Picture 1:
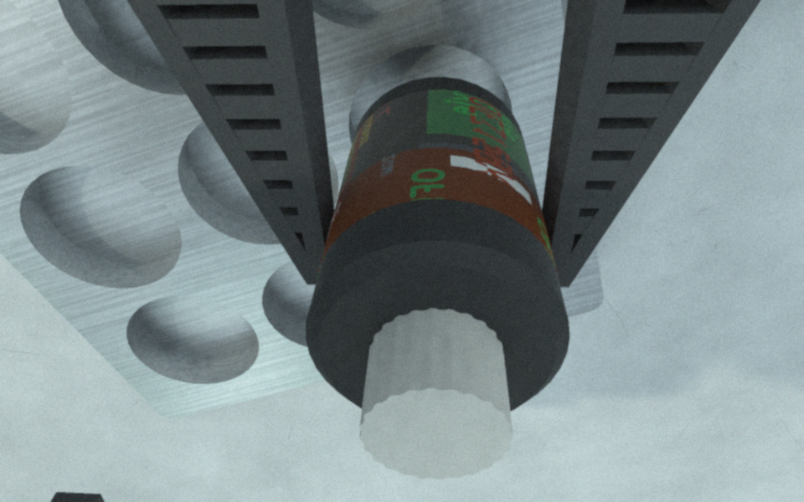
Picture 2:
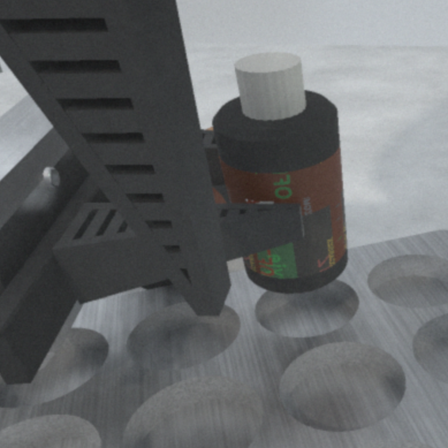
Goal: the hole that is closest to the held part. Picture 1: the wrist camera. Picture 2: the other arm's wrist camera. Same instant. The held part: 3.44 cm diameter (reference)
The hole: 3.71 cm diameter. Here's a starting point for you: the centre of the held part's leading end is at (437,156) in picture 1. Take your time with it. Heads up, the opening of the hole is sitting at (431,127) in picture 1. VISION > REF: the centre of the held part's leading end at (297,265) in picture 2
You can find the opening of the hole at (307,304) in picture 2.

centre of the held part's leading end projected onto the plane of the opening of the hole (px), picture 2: (302,304)
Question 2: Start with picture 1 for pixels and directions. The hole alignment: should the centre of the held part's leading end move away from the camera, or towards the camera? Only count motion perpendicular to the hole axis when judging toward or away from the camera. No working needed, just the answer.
away
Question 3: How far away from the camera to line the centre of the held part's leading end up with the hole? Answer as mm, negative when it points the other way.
1.6
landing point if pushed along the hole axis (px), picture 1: (430,121)
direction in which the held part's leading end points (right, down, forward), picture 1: [0.04, -0.62, 0.78]
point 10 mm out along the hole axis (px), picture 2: (304,280)
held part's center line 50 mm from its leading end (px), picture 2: (276,121)
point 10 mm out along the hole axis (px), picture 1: (435,148)
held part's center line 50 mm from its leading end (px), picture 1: (436,336)
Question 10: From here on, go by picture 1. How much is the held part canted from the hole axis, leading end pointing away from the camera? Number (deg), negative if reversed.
1
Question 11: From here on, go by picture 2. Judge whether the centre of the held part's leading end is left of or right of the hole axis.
left
